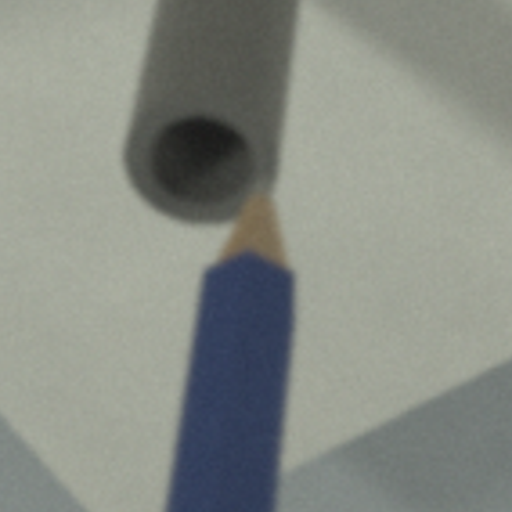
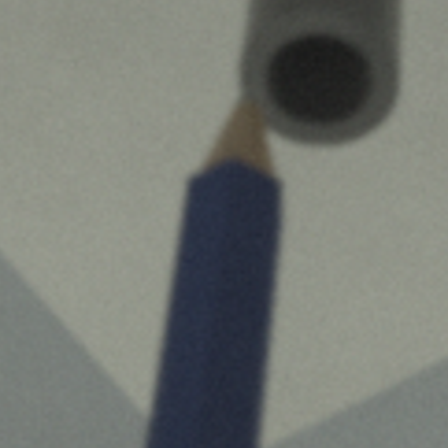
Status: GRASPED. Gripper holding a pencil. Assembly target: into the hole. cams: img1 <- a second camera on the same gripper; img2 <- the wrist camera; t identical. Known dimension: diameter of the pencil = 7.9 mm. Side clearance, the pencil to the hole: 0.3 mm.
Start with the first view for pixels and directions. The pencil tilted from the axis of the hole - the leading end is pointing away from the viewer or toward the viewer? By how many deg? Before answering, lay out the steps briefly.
Leading end at [264, 181]
30 mm back along its center line: [231, 429]
If it were straight, that would be at [231, 429]
The difference has a component of 0.0 px toward the viewer
At about 11.6 px/mm, that's 0.0 / 11.6 = 0.0 mm
Its back end leans asin(0.0 / 30) = 0° that way
Final answer: 0°

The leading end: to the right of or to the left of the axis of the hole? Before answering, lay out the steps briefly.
Leading end at [264, 181], hole at [201, 160]
Gap along the axis ≈ 2.0 mm
Pushed straight in, it lands at [266, 167]
Its miss has a component of 65.4 px to the right
Scale that way ≈ 12.65 px/mm
Offset = 65.4 / 12.65 = 5.2 mm
Final answer: Right
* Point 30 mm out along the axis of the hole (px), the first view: [159, 402]
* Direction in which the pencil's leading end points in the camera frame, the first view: [0.11, -0.44, 0.89]
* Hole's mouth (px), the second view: [319, 79]
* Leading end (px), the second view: [250, 87]
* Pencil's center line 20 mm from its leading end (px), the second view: [229, 248]
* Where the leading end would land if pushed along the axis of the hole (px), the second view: [251, 72]

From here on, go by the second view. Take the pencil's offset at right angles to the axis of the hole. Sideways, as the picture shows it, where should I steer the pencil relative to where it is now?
Further right

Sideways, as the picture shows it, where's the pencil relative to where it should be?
Too far left
